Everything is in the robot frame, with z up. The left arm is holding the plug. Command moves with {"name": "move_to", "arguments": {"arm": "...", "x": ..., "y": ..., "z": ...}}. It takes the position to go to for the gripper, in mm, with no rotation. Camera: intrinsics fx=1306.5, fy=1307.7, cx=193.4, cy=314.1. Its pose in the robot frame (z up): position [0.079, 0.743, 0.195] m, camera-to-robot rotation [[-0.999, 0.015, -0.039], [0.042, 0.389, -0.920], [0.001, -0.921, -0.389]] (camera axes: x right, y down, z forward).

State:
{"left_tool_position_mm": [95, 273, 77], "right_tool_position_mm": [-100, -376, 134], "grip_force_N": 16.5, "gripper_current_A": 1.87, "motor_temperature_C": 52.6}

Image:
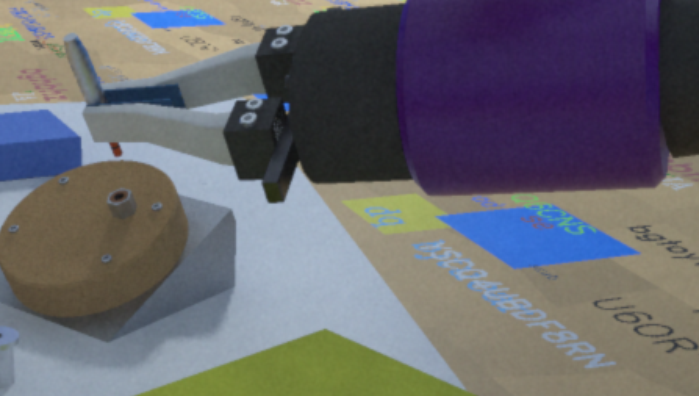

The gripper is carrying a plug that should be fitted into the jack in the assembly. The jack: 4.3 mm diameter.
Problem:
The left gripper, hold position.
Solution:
{"name": "move_to", "arguments": {"arm": "left", "x": 95, "y": 273, "z": 77}}
